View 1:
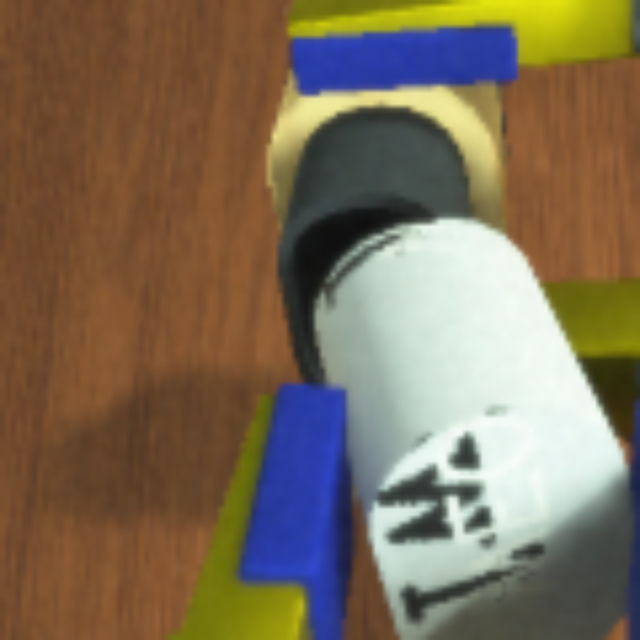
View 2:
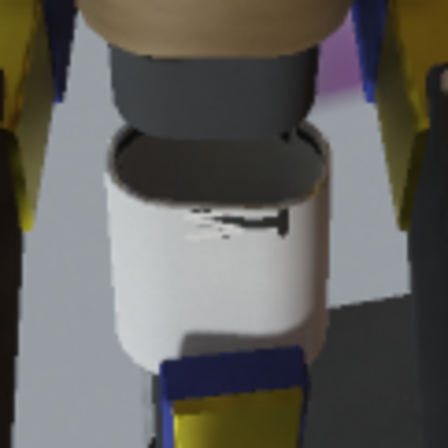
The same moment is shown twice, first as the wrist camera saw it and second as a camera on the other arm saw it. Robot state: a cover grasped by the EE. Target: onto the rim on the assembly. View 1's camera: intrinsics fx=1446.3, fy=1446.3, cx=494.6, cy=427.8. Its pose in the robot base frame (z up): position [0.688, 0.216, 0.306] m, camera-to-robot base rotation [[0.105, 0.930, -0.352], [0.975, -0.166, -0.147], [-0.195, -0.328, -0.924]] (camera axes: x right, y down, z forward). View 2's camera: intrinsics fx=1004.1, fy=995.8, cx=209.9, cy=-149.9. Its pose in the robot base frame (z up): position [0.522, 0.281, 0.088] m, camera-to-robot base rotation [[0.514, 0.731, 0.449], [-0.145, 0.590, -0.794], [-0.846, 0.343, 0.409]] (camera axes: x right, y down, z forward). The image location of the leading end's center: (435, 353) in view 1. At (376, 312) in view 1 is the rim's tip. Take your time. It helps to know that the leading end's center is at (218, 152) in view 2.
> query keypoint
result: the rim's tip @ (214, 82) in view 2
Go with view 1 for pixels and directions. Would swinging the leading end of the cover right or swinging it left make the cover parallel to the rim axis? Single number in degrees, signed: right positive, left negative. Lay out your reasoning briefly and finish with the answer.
Leading end at (435, 353)
30 mm back along its center line: (503, 535)
If it were straight, that would be at (421, 541)
The difference has a component of 81.2 px right
At about 10.69 px/mm, that's 81.2 / 10.69 = 7.6 mm
Its back end leans asin(7.6 / 30) = 15° that way, so its leading end points left
Final answer: 15
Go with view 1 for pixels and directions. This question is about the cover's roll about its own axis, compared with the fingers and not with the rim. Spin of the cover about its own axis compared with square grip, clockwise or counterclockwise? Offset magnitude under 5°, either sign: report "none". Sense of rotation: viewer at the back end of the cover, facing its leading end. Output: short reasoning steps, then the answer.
Across its leading end, its midline runs from (329, 383) to (539, 324)
Square in the fingers, that would run from (326, 367) to (540, 340)
So it's rolled about 10° counterclockwise
Final answer: counterclockwise
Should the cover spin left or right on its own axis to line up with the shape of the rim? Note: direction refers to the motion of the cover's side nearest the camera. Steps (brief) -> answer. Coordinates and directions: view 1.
Across its leading end, its midline runs from (329, 383) to (539, 324)
Matched to the rim, that would run from (327, 376) to (540, 331)
So it's rolled about 5° left
Final answer: right
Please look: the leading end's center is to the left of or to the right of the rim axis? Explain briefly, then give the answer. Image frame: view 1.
Leading end at (435, 353), rim at (376, 312)
Gap along the axis ≈ 7.8 mm
Pushed straight on, it lands at (438, 313)
Its miss has a component of 61.7 px right
Scale that way ≈ 8.83 px/mm
Offset = 61.7 / 8.83 = 7.0 mm
Final answer: right
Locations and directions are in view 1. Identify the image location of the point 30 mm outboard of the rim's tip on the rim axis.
(353, 485)
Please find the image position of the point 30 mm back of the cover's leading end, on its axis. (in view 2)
(221, 303)
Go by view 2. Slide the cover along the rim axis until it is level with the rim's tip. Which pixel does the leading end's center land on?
(218, 119)
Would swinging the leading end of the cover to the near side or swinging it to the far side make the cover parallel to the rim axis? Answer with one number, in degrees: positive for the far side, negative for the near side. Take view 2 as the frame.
-15
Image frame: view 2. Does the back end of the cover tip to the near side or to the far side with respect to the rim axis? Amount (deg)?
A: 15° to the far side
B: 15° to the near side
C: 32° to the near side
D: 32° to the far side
B
